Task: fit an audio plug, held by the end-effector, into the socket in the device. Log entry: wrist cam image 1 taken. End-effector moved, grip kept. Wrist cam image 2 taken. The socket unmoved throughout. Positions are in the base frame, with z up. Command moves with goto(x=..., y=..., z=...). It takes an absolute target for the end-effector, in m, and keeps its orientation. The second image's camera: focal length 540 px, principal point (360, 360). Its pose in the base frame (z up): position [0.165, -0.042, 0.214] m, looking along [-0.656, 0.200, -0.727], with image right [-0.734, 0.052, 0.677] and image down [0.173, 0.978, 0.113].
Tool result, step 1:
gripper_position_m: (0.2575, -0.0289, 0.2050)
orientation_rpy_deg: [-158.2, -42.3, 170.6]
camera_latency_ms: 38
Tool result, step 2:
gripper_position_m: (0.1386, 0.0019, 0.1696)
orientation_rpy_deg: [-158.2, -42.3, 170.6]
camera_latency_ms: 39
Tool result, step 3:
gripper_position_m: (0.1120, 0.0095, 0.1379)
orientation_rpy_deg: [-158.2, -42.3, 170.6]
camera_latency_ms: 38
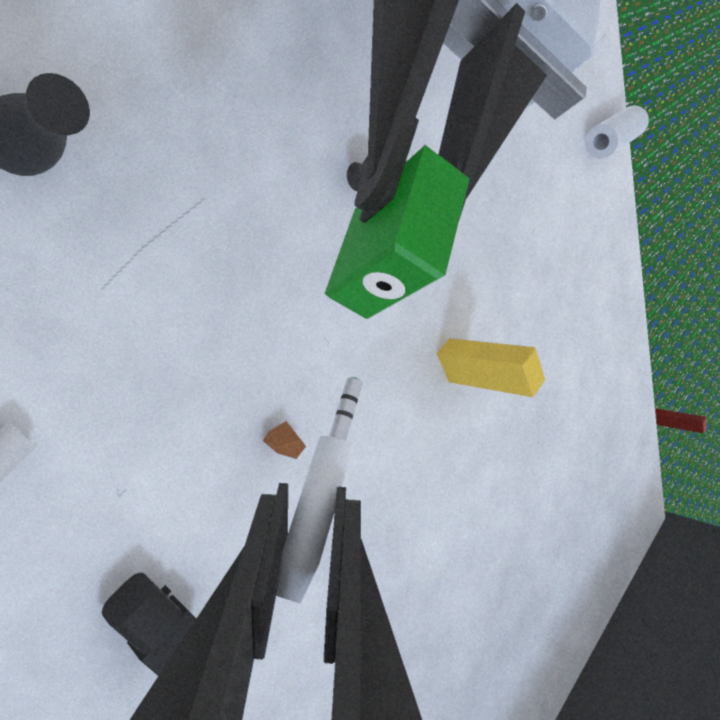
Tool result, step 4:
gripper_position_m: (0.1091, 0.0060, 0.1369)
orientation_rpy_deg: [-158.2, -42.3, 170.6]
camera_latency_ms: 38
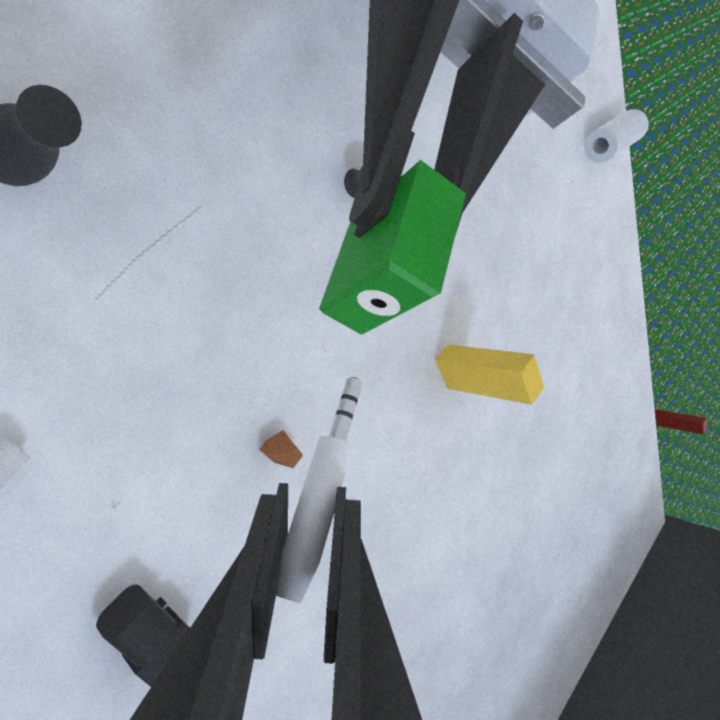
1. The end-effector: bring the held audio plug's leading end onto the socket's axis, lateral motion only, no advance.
goto(x=0.1091, y=0.0060, z=0.1369)
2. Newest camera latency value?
38 ms
